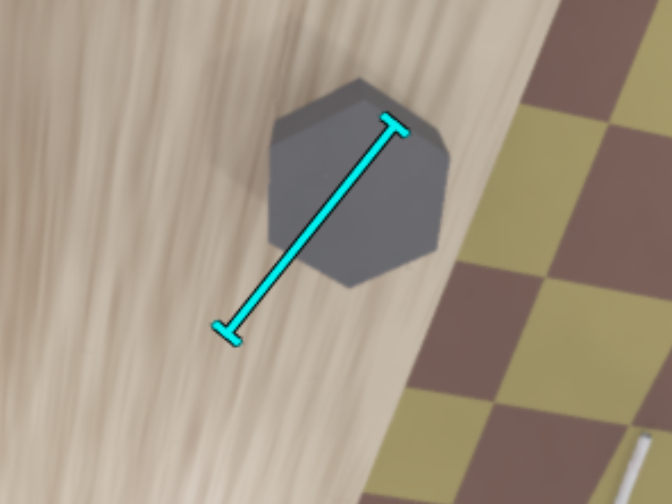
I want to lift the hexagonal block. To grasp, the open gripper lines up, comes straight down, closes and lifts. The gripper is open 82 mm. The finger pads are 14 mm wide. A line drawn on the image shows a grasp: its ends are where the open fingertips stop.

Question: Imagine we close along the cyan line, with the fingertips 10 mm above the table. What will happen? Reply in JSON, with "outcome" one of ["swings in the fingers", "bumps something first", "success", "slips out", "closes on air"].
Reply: {"outcome": "bumps something first"}
